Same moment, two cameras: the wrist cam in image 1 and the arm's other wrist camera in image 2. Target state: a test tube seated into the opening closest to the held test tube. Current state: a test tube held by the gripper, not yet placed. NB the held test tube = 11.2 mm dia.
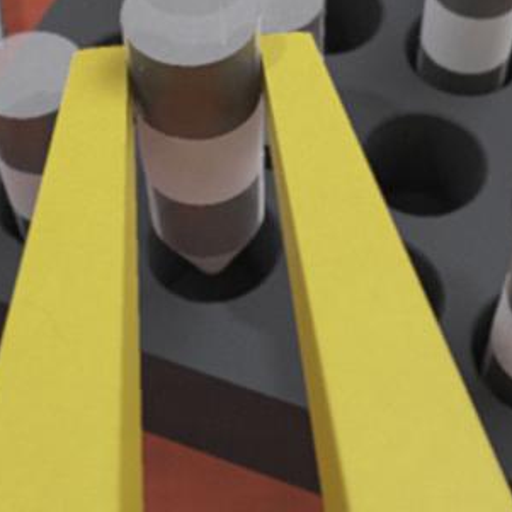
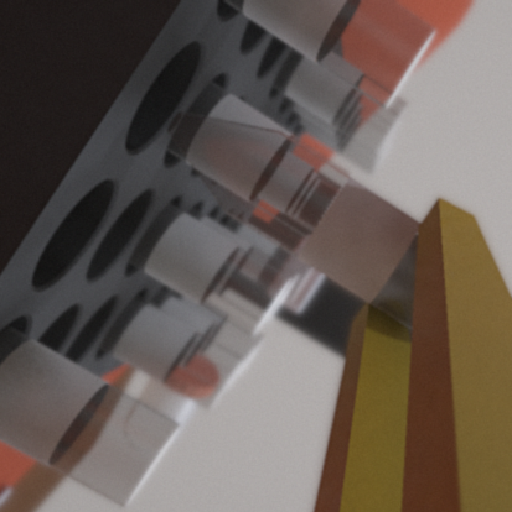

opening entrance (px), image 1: (212, 242)
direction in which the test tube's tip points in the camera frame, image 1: [-0.02, 0.62, 0.78]
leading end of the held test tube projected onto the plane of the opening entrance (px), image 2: (149, 106)
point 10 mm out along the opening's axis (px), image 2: (242, 147)
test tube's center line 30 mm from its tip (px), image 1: (196, 81)
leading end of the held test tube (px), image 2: (174, 121)
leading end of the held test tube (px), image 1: (212, 261)
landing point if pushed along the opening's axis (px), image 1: (213, 276)
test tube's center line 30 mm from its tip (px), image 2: (402, 267)
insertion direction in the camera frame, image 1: [-0.01, 0.62, 0.79]
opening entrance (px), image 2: (166, 98)
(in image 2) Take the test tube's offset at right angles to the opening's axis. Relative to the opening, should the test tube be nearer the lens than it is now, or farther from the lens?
Farther
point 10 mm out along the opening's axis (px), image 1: (207, 191)
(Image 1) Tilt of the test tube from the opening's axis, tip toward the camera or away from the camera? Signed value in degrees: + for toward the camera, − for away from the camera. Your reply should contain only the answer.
1
